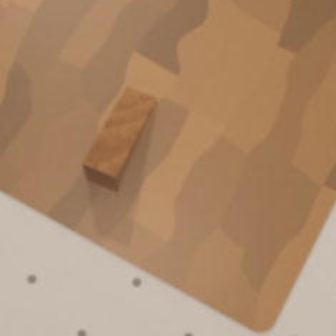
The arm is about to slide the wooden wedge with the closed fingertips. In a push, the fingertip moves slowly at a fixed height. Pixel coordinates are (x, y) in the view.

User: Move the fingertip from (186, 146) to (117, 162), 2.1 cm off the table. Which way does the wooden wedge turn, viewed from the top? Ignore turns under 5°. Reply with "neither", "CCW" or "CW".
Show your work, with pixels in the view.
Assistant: In the view, it goes mostly left.
The center of mass is at (115, 146).
The push's line passes below the center of mass.
Pushing left, below the center of mass, turns it clockwise.
Answer: CW
